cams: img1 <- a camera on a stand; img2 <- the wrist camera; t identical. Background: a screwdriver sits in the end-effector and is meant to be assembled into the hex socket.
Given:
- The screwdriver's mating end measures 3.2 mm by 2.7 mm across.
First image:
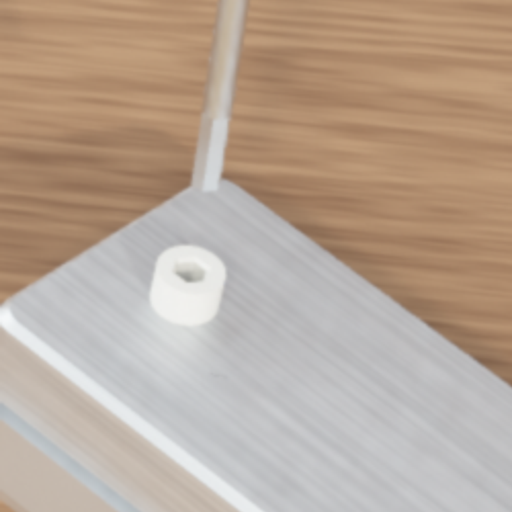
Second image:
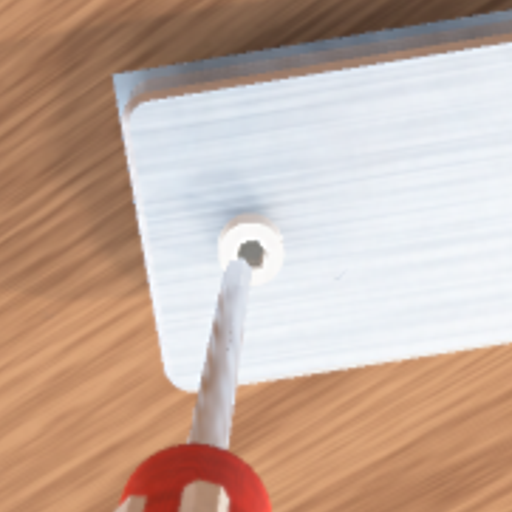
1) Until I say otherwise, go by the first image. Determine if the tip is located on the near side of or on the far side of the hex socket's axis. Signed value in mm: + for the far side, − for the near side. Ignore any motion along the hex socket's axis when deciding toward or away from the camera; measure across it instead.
1.9

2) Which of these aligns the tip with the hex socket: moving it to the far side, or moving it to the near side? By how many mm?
near side, 1.9 mm

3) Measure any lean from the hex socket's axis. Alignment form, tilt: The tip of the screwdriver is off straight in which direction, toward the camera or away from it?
The tip is off straight by 2° toward the camera.

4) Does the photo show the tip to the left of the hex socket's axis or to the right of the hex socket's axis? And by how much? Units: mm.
left, 0.5 mm

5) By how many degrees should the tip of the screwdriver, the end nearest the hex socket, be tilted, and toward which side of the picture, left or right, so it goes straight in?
3° to the left

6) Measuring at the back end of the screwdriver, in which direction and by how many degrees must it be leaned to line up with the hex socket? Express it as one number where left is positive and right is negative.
-3°
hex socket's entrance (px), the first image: [191, 269]
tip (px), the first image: [205, 183]
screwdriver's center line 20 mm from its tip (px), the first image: [229, 32]
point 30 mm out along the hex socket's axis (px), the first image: [238, 58]
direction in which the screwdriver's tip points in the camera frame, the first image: [-0.23, 0.71, 0.67]
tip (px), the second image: [238, 271]
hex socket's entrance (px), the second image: [251, 254]
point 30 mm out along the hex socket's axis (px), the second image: [257, 335]
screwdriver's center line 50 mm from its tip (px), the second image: [206, 452]
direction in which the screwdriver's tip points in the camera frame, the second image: [0.06, -0.18, 0.98]
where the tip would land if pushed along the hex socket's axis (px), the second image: [237, 245]
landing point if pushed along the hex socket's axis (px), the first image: [189, 257]

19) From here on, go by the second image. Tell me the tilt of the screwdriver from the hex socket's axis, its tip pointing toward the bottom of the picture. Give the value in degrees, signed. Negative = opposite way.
0
